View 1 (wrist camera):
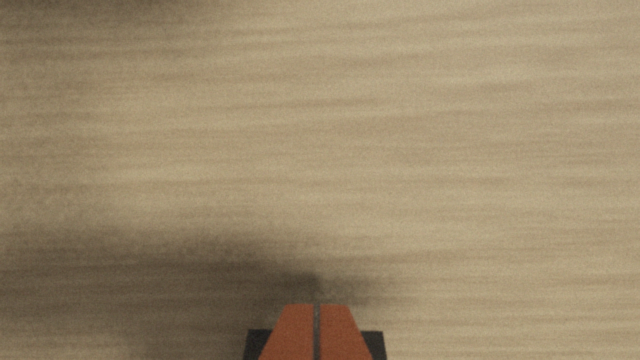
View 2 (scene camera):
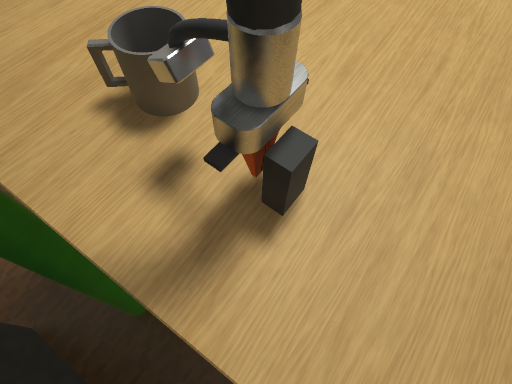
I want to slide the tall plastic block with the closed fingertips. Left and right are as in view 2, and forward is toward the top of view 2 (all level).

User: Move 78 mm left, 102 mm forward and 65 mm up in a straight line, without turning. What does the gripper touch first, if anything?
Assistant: Nothing
